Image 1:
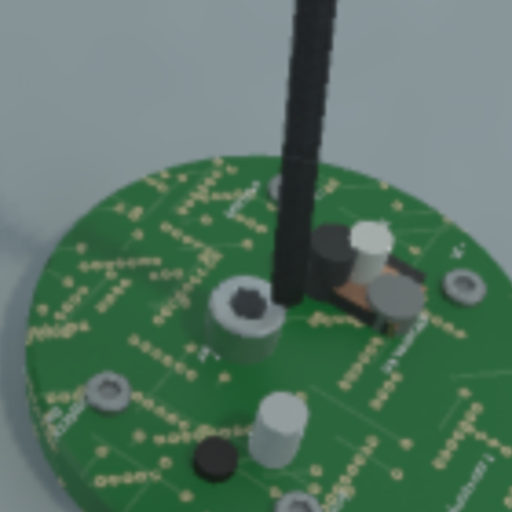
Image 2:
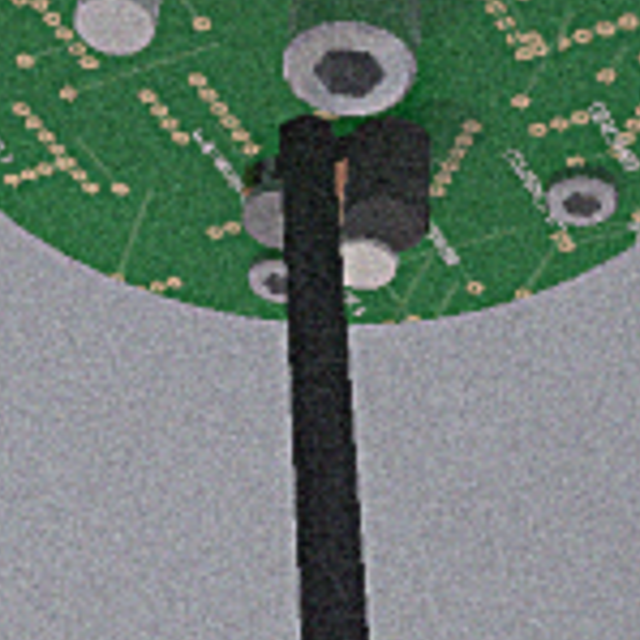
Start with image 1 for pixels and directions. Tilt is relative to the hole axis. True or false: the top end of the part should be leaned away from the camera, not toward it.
False

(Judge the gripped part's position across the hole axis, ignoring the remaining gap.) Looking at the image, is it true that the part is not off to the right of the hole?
No

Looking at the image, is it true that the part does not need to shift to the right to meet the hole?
Yes

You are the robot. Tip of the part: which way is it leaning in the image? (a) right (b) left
a

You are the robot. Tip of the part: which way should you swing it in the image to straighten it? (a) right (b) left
b

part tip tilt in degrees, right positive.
8
